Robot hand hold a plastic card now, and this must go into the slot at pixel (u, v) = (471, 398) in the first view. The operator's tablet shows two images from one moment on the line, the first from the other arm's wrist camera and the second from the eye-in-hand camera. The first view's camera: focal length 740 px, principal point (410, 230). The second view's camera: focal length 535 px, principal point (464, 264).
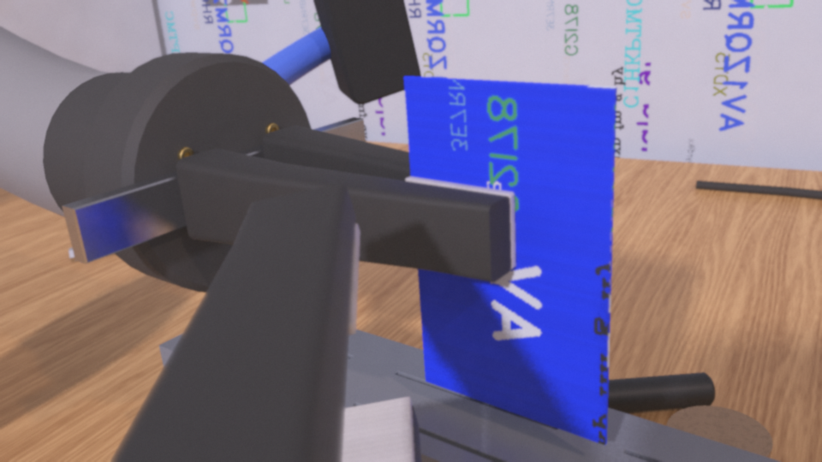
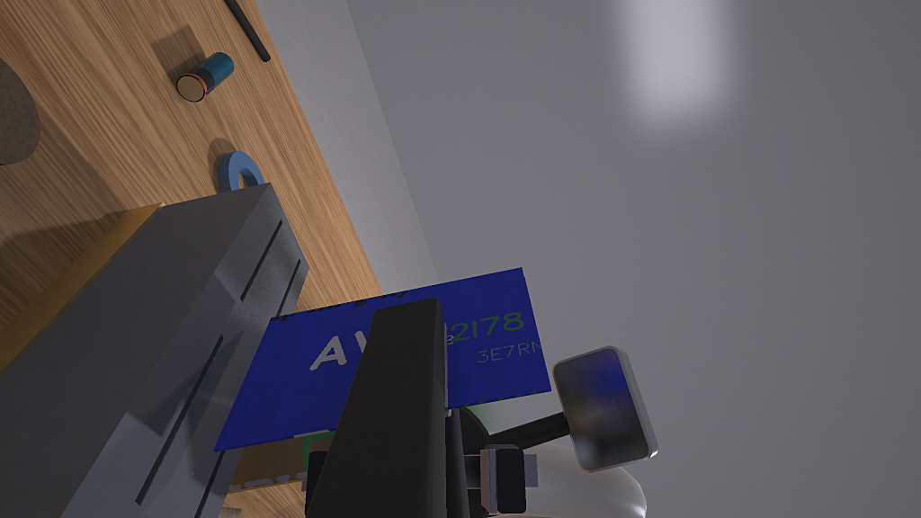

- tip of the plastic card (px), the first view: (508, 410)
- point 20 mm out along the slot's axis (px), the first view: (468, 336)
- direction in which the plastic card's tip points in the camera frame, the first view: [0.07, 0.93, 0.35]
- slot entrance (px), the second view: (187, 406)
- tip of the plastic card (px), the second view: (246, 375)
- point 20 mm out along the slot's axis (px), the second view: (260, 392)
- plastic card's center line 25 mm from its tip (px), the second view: (327, 359)
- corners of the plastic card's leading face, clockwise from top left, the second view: (269, 320), (270, 322), (216, 448), (214, 445)
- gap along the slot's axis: 7 mm
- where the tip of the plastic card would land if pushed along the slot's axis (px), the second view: (224, 379)
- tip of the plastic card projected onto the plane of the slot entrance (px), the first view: (509, 432)

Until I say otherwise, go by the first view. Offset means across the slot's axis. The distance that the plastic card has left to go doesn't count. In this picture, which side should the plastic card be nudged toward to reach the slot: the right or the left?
It should be nudged toward the left.

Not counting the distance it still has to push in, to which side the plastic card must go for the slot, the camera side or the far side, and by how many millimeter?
To the far side, 16 mm.

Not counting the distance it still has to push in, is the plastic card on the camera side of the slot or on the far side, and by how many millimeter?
On the camera side, 16 mm.

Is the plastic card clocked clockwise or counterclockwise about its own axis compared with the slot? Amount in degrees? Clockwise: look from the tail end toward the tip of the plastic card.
1° clockwise

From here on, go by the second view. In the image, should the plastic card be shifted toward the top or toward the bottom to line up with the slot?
Toward the bottom

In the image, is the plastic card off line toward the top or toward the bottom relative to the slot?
Toward the top
